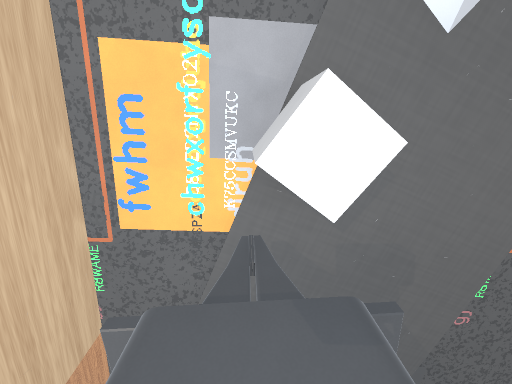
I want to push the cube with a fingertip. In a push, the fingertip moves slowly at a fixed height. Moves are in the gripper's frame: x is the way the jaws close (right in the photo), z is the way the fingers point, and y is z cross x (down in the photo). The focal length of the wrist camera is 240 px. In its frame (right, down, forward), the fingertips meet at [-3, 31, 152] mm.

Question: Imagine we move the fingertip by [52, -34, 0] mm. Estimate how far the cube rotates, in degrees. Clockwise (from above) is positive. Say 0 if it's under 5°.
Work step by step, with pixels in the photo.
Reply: The push goes from [251, 240] to [335, 184].
In the photo, it goes mostly right.
The center of mass is at [316, 147]. Projected to the push's height, it's at [326, 150].
The push's line passes below the center of mass.
Pushing right, below the center of mass, turns it counterclockwise.
Answer: -28

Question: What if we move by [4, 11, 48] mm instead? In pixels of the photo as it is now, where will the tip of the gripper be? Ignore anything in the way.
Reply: [255, 225]

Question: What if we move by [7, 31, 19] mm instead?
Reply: [261, 265]

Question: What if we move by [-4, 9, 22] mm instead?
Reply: [245, 236]

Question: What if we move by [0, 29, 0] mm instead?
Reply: [252, 280]

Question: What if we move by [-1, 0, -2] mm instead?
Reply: [249, 242]

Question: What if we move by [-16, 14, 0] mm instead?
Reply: [226, 261]
